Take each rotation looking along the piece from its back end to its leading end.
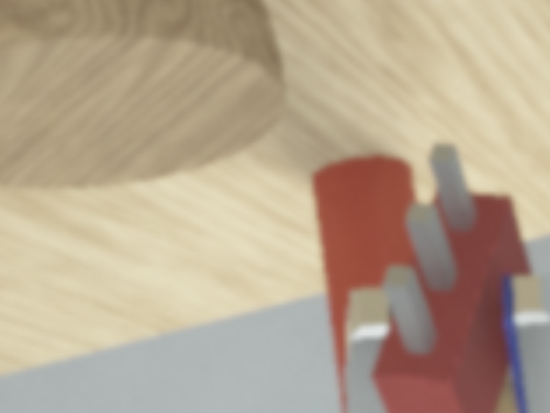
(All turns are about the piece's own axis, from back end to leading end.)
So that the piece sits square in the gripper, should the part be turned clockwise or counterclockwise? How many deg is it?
clockwise, 17 degrees

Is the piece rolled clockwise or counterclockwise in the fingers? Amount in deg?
counterclockwise, 17 degrees
